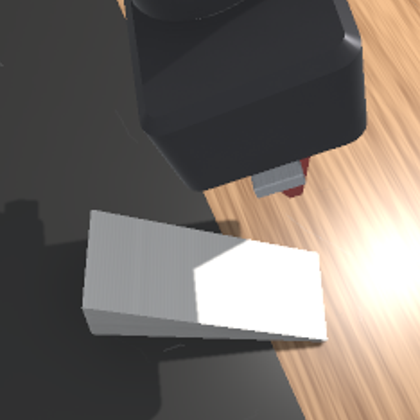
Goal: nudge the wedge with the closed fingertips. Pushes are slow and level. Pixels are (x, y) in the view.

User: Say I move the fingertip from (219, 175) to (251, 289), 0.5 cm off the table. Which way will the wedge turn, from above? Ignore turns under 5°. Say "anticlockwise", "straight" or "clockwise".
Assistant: clockwise
